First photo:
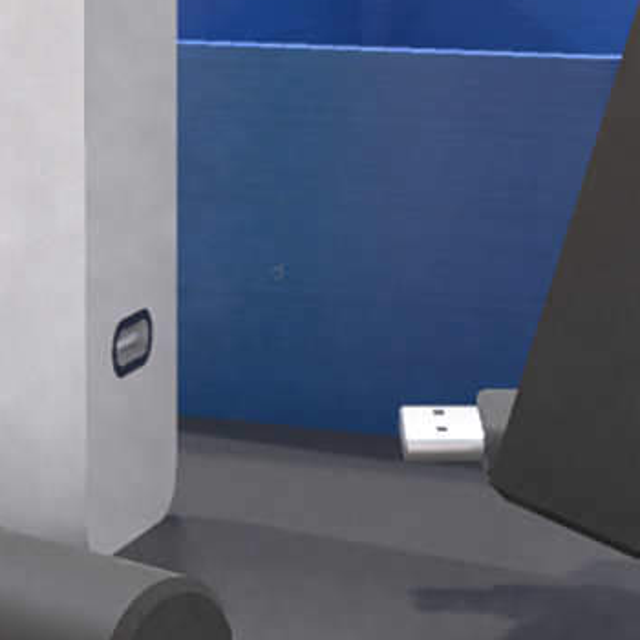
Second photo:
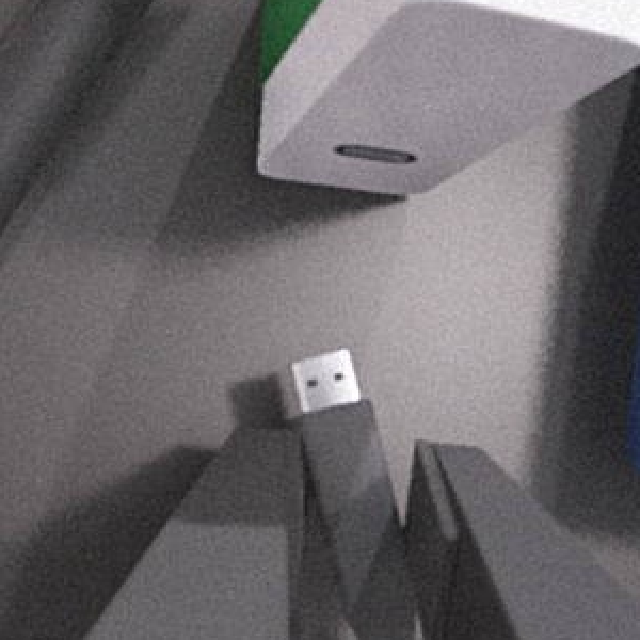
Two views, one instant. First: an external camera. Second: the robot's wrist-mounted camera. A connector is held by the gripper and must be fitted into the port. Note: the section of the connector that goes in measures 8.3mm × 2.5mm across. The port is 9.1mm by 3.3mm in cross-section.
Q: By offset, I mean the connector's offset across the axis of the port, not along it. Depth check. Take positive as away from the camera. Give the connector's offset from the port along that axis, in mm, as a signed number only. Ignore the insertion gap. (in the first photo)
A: -3.0
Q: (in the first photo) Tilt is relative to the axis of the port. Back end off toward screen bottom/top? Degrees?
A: Toward screen top, 5°
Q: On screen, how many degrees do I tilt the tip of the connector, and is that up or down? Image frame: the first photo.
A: 5°, up
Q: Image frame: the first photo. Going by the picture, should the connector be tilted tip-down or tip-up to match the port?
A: tip-up
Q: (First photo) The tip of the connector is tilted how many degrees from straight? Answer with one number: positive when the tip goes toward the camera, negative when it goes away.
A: +18°
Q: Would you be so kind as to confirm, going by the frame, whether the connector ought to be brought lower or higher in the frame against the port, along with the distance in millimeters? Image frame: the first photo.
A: Higher, 6.5 mm
